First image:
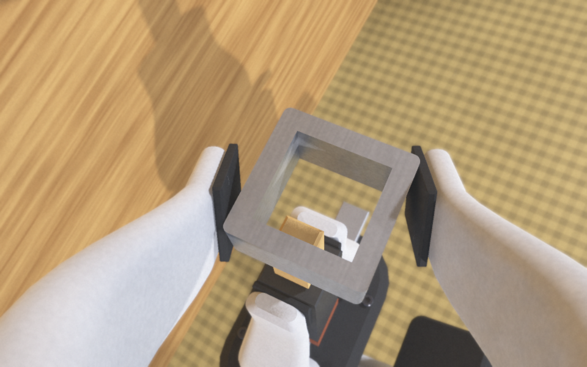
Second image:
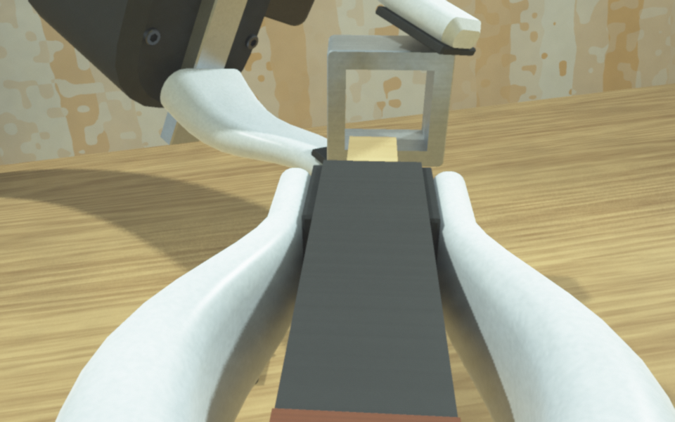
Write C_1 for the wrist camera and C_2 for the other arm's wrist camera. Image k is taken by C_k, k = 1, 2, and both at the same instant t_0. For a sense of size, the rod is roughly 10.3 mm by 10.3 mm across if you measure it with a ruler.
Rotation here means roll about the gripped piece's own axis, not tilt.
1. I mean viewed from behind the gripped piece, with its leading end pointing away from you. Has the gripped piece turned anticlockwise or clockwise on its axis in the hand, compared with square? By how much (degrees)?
23.0 degrees clockwise

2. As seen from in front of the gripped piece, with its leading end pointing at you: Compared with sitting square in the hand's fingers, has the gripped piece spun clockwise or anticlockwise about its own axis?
anticlockwise

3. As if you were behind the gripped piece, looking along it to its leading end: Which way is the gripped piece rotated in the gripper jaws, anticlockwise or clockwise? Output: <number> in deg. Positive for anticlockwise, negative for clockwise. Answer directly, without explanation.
-23.0

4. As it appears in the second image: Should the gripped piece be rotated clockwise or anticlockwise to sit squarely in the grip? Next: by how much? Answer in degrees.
23.0 degrees clockwise
